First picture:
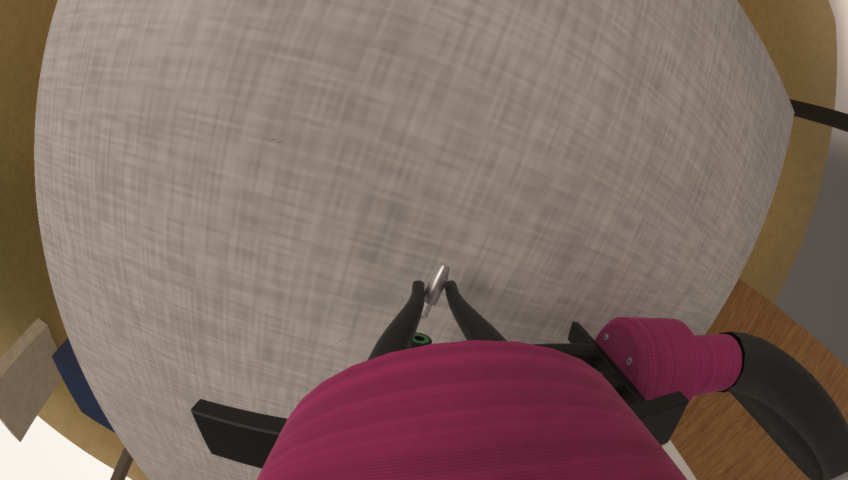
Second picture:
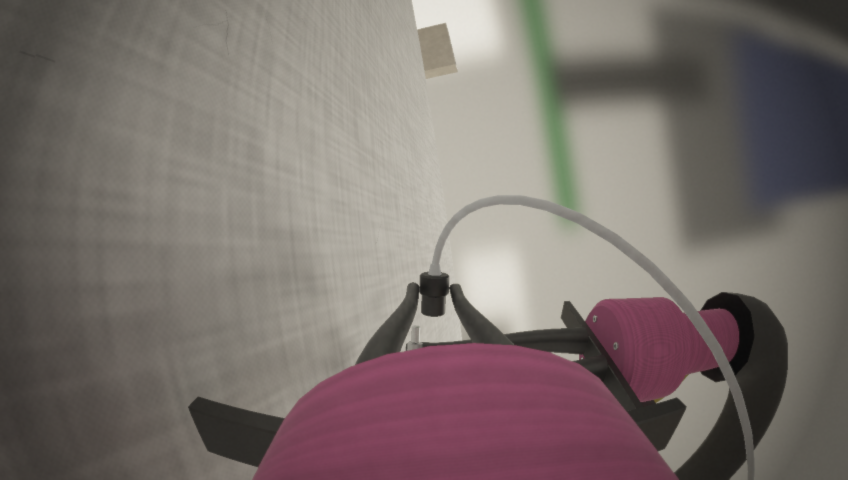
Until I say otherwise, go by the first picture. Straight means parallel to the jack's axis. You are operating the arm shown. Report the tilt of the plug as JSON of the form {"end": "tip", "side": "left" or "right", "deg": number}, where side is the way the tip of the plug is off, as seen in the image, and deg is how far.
{"end": "tip", "side": "left", "deg": 11}
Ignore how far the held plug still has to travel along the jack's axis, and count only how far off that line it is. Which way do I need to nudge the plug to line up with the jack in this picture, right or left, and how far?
Right, 1.3 mm
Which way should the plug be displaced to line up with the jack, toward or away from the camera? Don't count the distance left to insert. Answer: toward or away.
toward
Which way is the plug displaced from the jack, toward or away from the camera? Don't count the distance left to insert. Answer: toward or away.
away
